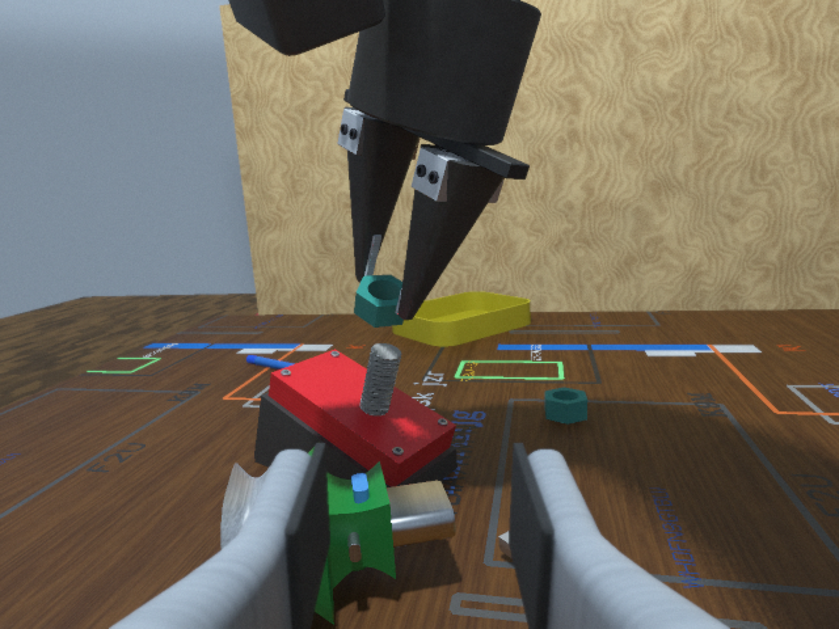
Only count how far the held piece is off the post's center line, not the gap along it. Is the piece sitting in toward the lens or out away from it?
out
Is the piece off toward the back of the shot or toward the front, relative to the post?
Toward the back
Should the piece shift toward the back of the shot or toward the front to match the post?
Toward the front
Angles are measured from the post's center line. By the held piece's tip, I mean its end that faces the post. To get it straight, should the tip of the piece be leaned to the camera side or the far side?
Lean it 14° to the camera side.
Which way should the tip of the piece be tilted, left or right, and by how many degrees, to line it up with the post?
Left, 2 degrees
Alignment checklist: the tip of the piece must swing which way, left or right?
left
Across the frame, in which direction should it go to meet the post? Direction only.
right
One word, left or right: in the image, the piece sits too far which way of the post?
left
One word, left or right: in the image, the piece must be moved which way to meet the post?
right
